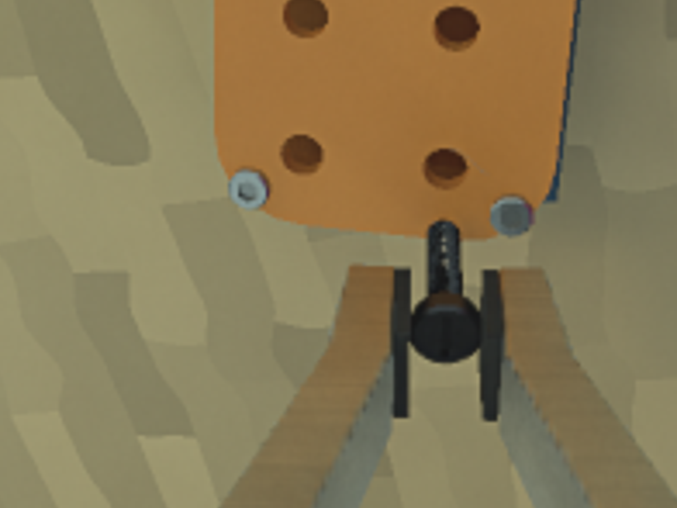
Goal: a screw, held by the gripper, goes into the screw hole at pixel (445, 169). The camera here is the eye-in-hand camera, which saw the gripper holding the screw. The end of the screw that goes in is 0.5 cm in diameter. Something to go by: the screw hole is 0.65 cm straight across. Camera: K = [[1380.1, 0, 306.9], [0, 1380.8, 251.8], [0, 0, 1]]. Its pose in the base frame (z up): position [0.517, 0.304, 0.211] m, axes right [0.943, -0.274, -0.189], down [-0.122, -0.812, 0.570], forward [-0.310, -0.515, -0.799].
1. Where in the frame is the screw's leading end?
[443, 233]

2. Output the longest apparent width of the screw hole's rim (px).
45 px

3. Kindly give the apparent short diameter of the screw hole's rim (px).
41 px

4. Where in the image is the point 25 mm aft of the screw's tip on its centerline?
[445, 333]

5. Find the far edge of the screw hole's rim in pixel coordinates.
[440, 189]

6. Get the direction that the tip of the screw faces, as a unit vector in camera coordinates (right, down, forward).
[0.07, -0.53, 0.84]

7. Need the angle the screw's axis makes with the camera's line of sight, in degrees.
32°

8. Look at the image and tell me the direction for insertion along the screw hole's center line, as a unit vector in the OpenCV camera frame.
[0.19, -0.45, 0.87]

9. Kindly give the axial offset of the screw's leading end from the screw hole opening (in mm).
2.5 mm

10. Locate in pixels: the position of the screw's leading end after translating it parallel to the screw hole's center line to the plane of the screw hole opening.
[444, 226]

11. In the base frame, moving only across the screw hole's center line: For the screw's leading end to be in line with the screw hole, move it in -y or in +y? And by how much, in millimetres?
+y, 8.8 mm

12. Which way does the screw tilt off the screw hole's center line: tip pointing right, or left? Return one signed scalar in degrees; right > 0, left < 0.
-8

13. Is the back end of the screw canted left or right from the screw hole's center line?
right

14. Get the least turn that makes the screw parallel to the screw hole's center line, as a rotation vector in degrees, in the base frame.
[-7, -5, 1]

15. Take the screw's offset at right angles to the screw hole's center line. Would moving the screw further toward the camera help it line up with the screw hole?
Yes

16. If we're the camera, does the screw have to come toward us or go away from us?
toward us

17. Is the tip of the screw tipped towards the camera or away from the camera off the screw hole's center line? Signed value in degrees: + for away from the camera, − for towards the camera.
-4

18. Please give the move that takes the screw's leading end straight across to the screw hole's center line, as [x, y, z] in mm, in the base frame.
[1.9, 8.8, -1.3]

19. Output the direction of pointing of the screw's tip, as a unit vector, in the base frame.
[-0.13, -0.02, -0.99]
